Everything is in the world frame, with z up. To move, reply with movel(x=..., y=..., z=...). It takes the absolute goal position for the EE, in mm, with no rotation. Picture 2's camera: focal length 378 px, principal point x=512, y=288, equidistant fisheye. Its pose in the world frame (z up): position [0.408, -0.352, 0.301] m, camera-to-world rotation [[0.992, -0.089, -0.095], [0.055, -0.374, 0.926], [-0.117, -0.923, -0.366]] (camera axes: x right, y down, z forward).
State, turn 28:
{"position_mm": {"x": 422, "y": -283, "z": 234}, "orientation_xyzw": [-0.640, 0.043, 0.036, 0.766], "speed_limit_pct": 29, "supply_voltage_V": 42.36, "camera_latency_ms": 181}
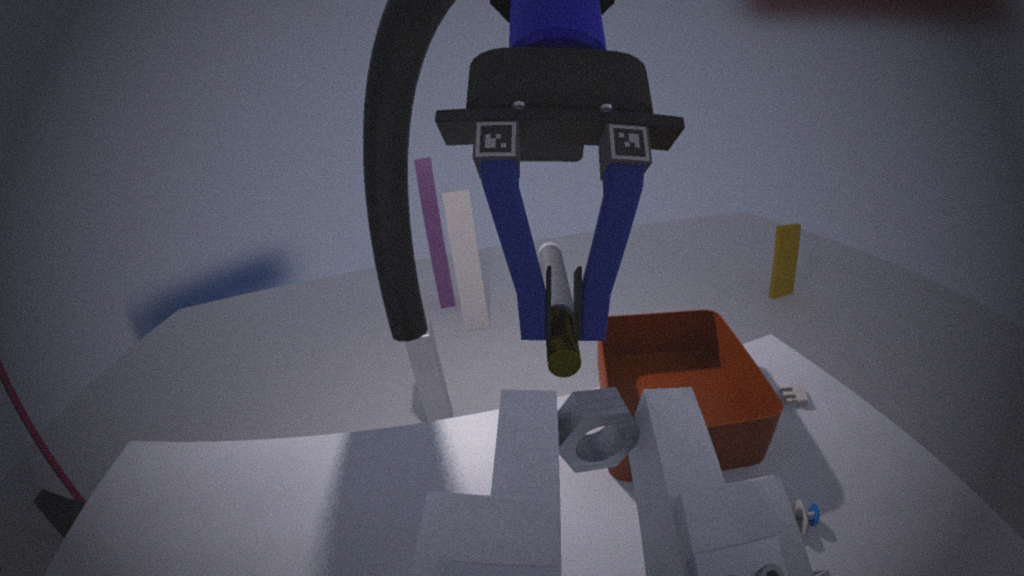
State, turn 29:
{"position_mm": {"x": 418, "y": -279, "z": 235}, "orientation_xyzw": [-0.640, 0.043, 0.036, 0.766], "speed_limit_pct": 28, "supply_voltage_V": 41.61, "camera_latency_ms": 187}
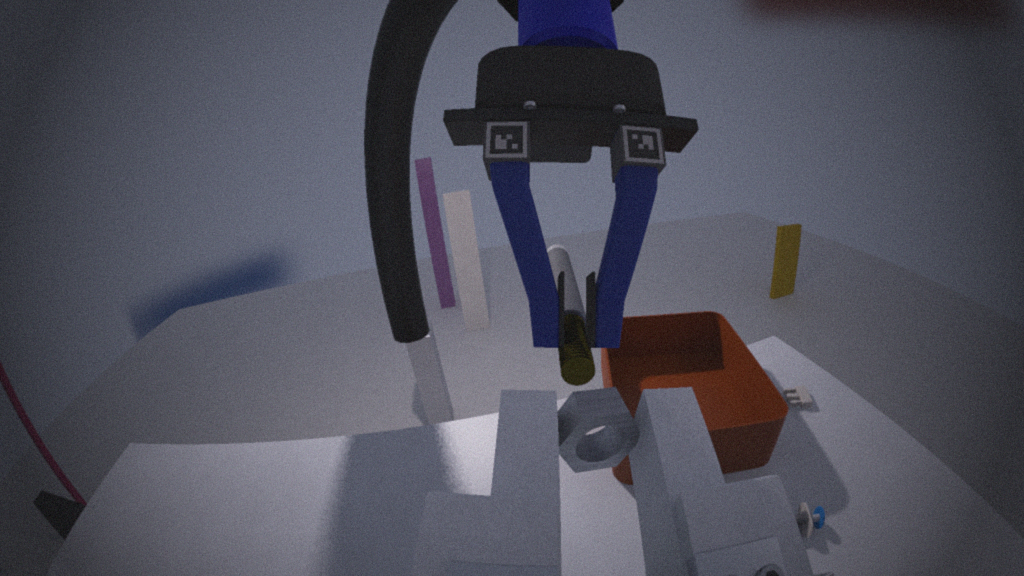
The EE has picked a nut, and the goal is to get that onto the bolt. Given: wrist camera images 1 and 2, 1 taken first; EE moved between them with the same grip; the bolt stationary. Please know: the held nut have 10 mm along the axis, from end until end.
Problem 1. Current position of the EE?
{"x": 418, "y": -279, "z": 235}
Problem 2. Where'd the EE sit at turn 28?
{"x": 422, "y": -283, "z": 234}
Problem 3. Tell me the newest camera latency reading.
187 ms
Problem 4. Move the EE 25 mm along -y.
movel(x=418, y=-304, z=235)
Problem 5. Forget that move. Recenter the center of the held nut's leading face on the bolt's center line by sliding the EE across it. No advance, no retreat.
movel(x=417, y=-279, z=230)
